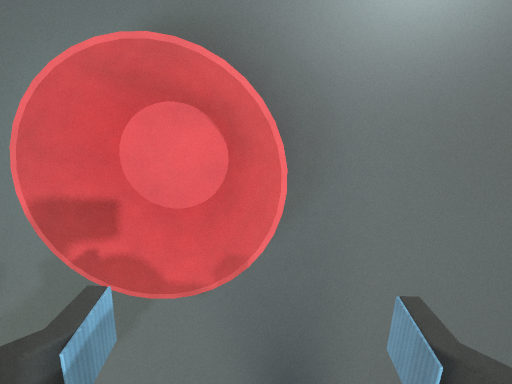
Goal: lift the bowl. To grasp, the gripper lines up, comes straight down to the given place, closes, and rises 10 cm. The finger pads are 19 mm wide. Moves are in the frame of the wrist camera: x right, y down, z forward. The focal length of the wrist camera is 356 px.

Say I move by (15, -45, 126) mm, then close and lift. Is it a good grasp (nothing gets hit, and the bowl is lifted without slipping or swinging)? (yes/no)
no

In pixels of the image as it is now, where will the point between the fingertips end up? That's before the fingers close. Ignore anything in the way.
(277, 180)

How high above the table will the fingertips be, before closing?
48 mm

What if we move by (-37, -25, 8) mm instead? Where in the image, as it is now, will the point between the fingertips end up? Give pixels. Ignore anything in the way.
(138, 233)

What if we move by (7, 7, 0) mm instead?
(276, 343)

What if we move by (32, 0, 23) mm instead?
(340, 296)

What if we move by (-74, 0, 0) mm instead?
(4, 318)

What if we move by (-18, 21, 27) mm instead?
(204, 348)

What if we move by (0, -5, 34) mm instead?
(254, 275)

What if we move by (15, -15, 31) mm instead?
(291, 250)

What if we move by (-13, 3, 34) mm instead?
(221, 294)
